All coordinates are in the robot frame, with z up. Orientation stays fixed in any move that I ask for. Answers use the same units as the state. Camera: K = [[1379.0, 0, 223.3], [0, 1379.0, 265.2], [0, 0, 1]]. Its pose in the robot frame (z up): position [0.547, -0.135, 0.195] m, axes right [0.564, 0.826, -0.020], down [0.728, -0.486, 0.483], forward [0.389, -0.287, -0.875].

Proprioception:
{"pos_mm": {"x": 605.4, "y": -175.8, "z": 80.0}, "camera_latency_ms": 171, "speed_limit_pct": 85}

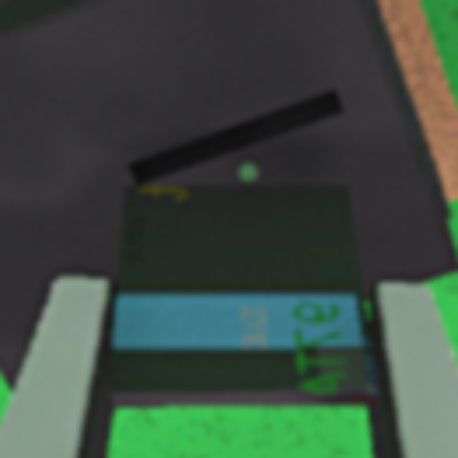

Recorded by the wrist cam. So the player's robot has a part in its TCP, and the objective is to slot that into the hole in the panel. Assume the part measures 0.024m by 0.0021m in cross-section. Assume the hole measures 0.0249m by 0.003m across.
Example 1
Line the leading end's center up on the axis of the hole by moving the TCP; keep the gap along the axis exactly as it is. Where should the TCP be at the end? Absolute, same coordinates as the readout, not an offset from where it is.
{"x": 602.3, "y": -174.0, "z": 80.0}
